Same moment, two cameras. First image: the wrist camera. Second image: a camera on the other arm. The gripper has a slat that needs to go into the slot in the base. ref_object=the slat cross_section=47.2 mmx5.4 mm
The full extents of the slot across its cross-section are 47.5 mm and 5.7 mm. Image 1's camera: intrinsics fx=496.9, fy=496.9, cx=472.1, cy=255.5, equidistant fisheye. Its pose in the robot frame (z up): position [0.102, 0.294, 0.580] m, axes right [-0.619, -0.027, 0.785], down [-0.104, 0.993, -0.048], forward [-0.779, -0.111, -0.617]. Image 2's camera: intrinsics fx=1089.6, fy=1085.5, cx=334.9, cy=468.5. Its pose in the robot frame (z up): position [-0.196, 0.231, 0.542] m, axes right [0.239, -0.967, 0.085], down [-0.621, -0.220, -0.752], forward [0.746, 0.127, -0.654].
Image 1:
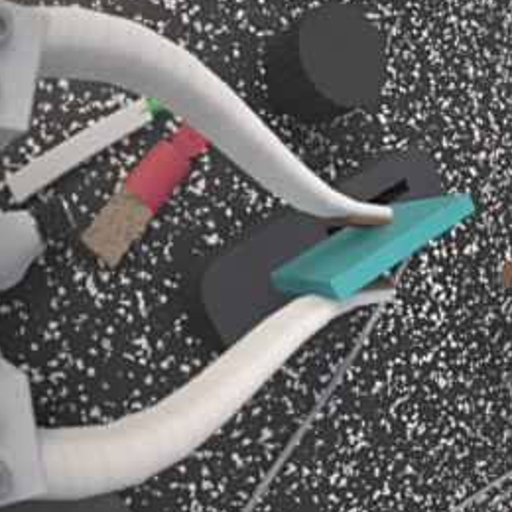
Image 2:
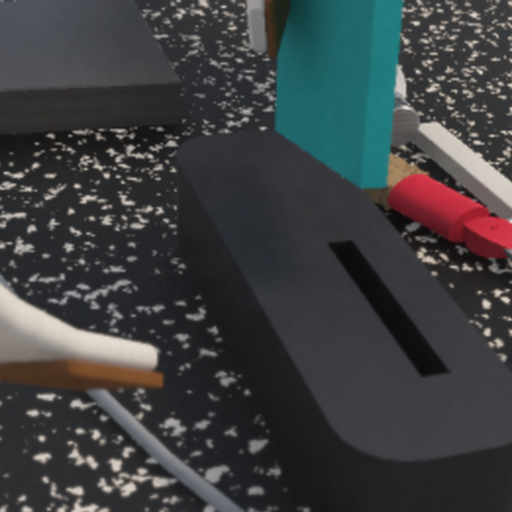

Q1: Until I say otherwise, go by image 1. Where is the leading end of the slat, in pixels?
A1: (331, 245)
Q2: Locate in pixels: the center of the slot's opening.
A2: (370, 207)
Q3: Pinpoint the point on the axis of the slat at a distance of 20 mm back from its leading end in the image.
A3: (359, 244)
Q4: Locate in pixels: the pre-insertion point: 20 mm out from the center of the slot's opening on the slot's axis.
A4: (405, 200)
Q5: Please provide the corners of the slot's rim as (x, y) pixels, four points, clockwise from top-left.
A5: (324, 227), (405, 177), (409, 190), (330, 241)
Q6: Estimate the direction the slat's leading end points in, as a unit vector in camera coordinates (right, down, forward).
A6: [-0.65, 0.00, 0.76]
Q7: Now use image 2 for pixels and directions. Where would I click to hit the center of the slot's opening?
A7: (383, 303)
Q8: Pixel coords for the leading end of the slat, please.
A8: (326, 157)
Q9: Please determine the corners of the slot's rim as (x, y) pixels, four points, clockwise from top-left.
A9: (326, 243), (352, 240), (450, 372), (421, 377)
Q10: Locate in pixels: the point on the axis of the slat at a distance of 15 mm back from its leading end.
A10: (331, 79)
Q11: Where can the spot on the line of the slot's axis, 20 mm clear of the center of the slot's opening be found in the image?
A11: (396, 207)
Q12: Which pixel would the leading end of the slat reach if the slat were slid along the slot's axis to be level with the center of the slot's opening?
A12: (321, 219)
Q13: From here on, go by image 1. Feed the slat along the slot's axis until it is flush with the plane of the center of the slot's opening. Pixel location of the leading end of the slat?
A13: (308, 248)
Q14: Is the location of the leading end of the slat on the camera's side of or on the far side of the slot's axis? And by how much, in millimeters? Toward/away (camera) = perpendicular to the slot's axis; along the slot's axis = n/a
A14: 31.3 mm to the camera's side
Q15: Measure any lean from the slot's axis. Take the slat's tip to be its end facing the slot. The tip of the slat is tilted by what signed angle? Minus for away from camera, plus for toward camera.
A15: -12°
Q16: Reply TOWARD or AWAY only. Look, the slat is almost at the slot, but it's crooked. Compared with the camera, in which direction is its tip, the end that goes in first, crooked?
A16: AWAY
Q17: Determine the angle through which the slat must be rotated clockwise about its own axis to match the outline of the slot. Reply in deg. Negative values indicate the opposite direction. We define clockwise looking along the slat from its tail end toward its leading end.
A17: 1
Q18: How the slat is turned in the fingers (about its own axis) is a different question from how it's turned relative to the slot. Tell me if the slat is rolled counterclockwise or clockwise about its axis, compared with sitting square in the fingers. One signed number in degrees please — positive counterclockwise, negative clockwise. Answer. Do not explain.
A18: 29
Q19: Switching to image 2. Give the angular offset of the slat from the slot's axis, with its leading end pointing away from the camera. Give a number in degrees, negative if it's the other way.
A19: -11
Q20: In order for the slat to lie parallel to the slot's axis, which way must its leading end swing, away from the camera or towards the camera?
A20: away
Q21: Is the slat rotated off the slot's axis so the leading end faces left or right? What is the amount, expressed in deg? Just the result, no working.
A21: 2 degrees right
